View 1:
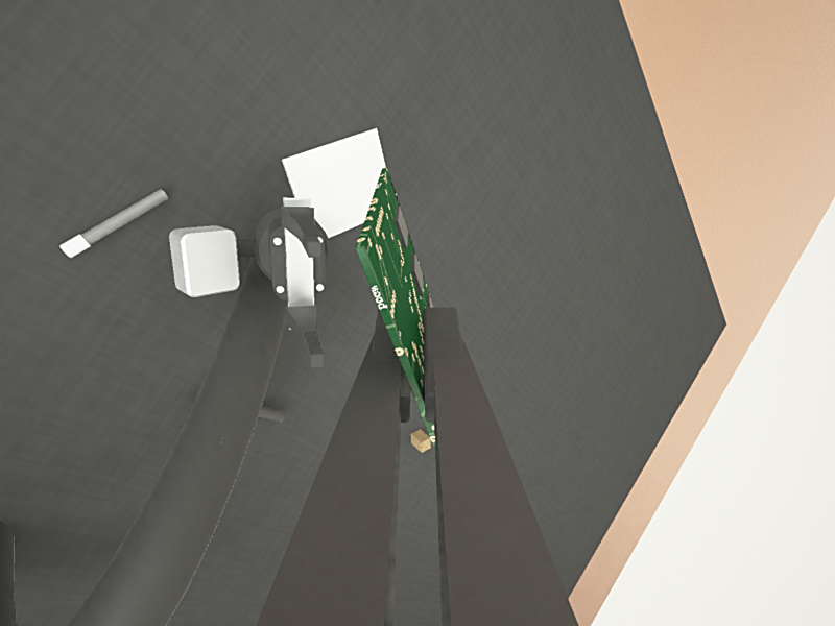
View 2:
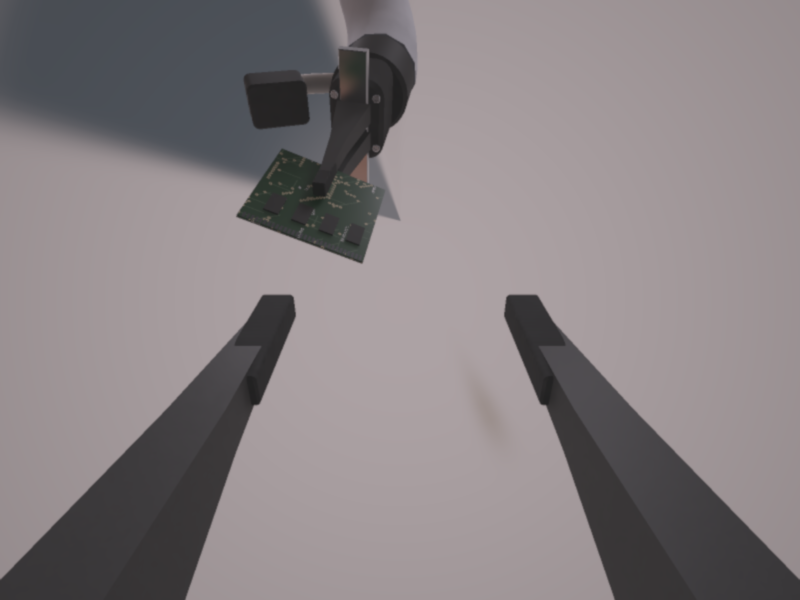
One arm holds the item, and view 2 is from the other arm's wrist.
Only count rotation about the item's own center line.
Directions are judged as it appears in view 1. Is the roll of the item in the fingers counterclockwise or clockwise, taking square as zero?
counterclockwise
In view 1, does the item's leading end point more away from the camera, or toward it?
away
